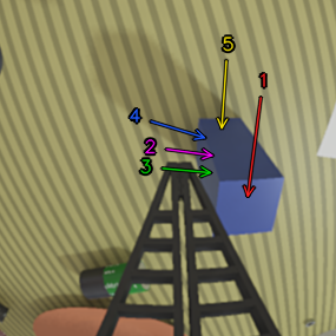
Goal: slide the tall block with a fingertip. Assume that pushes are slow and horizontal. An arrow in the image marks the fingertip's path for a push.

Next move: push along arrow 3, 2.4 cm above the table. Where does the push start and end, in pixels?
From (162, 168) to (210, 172)

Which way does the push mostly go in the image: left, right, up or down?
right

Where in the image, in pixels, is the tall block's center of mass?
(230, 167)

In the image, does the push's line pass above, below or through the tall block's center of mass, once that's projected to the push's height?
Below it

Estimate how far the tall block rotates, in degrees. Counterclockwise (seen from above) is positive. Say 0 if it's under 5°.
32
